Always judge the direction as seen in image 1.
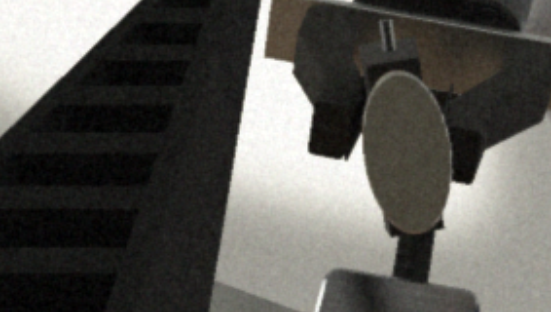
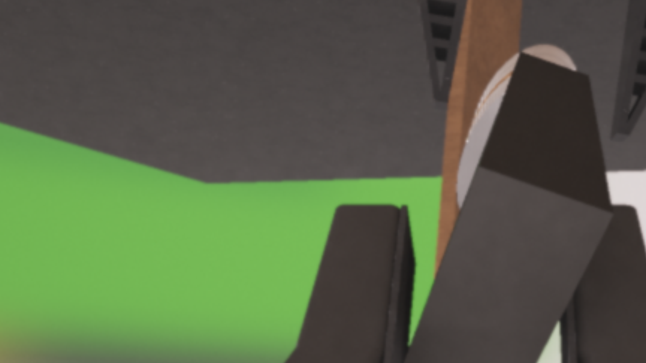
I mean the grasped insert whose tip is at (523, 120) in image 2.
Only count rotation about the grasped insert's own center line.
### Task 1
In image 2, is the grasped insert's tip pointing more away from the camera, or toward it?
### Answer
Away
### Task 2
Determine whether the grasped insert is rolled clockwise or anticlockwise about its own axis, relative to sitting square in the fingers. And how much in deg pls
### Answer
19.1° anticlockwise
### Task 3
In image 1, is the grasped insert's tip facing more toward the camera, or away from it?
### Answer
Toward
